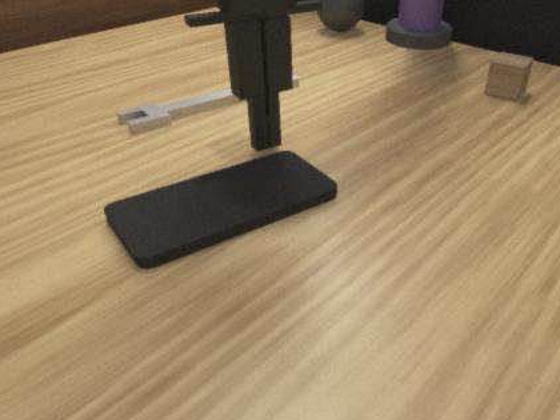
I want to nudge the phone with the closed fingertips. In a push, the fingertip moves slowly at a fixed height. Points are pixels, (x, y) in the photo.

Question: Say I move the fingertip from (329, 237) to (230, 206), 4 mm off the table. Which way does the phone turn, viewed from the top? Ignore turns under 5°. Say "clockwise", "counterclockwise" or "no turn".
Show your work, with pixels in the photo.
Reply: In the photo, it goes mostly left.
The center of mass is at (226, 201).
The push's line passes through the center of mass.
Pushing left, through the center of mass, slides it with almost no turn.
Answer: no turn
